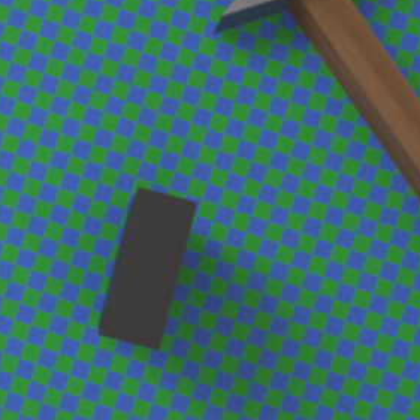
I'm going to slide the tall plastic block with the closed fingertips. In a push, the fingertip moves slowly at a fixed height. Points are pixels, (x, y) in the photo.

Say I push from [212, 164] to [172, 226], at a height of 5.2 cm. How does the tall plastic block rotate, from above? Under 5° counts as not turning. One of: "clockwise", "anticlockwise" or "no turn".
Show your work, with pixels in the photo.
In the photo, it goes mostly down.
The center of mass is at [142, 270]. Projected to the push's height, it's at [146, 269].
The push's line passes through the center of mass.
Pushing down, through the center of mass, slides it with almost no turn.
Answer: no turn
